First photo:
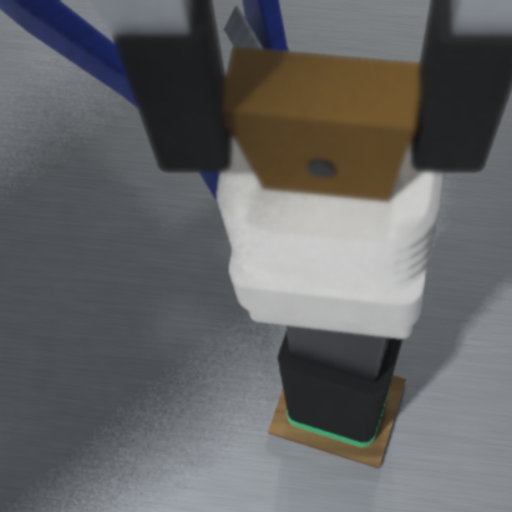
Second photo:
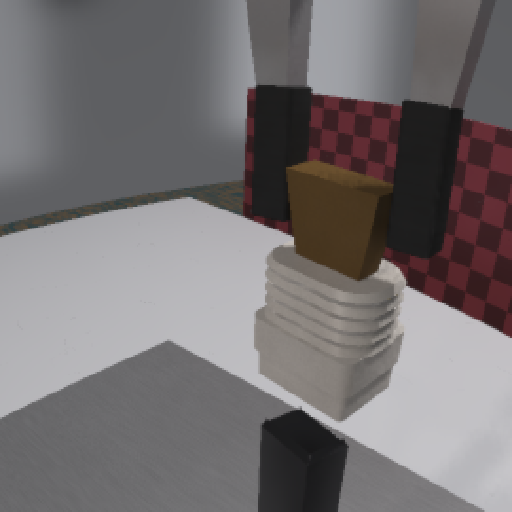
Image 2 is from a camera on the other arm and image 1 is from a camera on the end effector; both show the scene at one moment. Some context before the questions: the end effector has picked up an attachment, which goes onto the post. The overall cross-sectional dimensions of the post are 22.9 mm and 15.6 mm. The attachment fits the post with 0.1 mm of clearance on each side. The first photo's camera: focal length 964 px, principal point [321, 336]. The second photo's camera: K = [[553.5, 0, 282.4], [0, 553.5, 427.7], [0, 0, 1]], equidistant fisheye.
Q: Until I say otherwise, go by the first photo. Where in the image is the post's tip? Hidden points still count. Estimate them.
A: [345, 278]

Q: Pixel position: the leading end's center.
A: [337, 274]

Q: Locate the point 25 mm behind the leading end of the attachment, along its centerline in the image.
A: [332, 209]

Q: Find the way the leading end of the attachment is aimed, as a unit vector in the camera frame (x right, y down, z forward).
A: [0.05, 0.37, 0.93]

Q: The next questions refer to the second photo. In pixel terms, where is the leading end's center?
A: [323, 378]

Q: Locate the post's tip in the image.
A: [304, 429]

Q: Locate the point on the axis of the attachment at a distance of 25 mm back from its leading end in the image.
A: [331, 301]

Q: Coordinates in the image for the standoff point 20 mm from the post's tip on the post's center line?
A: [310, 371]

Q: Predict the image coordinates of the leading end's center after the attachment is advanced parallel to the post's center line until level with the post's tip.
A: [318, 424]

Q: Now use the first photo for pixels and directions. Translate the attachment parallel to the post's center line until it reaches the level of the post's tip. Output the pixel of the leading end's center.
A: [336, 301]

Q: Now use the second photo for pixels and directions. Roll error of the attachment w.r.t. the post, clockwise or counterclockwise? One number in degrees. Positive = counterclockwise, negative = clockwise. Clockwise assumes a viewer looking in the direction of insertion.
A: 10

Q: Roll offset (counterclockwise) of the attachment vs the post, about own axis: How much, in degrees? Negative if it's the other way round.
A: 10

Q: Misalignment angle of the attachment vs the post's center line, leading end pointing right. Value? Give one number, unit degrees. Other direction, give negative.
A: 0

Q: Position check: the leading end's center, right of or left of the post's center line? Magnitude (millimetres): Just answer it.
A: 3.9 mm right

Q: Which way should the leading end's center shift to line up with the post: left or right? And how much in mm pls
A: 3.9 mm left

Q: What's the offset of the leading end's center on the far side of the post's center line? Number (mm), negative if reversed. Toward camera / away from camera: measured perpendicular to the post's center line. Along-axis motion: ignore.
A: 3.4

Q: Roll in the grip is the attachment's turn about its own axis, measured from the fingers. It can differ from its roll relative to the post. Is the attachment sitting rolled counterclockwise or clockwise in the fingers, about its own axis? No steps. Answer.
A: Clockwise

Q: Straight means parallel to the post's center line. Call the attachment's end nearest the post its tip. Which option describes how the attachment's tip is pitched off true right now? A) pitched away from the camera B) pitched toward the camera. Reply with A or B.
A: A

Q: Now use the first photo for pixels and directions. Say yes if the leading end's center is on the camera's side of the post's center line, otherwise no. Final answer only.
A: Yes
